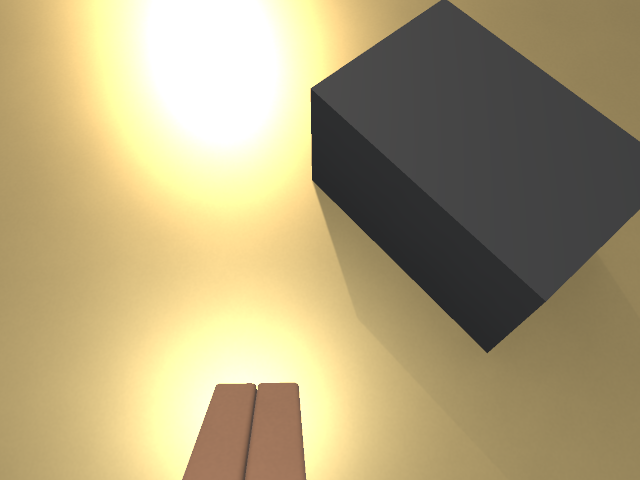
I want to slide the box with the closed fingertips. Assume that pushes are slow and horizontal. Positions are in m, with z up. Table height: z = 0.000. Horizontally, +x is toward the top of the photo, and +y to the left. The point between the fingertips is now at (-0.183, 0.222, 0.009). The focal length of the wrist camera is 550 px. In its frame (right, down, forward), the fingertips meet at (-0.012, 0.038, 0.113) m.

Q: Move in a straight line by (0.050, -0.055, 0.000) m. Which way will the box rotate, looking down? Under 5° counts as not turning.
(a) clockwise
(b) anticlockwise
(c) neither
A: b

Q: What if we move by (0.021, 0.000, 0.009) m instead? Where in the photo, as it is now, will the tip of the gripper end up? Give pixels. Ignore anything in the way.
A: (260, 316)
